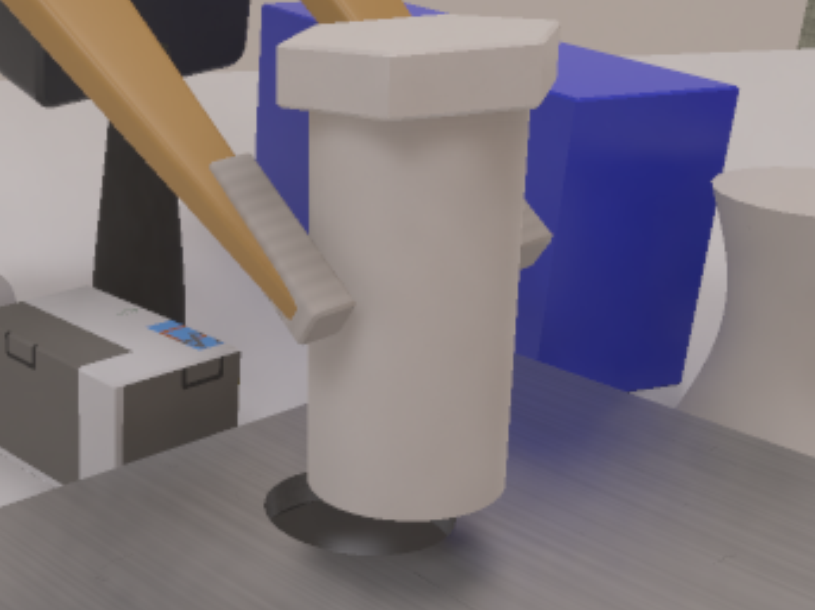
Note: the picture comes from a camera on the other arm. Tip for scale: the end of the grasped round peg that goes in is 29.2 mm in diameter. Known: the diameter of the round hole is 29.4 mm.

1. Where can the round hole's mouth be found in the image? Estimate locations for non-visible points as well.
(359, 509)

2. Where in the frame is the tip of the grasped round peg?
(405, 478)

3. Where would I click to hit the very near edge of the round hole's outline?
(353, 554)

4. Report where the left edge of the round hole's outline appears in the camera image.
(264, 499)

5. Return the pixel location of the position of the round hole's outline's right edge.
(456, 518)

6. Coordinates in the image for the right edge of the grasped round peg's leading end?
(504, 482)

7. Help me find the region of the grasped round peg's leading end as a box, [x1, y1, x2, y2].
[308, 441, 504, 520]

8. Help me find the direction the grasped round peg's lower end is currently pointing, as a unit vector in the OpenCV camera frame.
[0.06, 0.91, 0.42]

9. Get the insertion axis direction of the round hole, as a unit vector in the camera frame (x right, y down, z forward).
[0.01, 0.89, 0.45]

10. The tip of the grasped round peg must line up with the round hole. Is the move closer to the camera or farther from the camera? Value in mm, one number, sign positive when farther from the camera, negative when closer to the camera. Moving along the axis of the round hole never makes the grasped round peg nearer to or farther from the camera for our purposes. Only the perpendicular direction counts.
+1

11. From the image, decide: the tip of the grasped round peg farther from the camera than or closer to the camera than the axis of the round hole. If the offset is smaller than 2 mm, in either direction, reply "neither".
neither

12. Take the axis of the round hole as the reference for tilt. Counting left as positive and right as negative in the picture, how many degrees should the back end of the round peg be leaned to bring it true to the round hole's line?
-4°

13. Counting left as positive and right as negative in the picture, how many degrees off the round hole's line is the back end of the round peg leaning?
4°
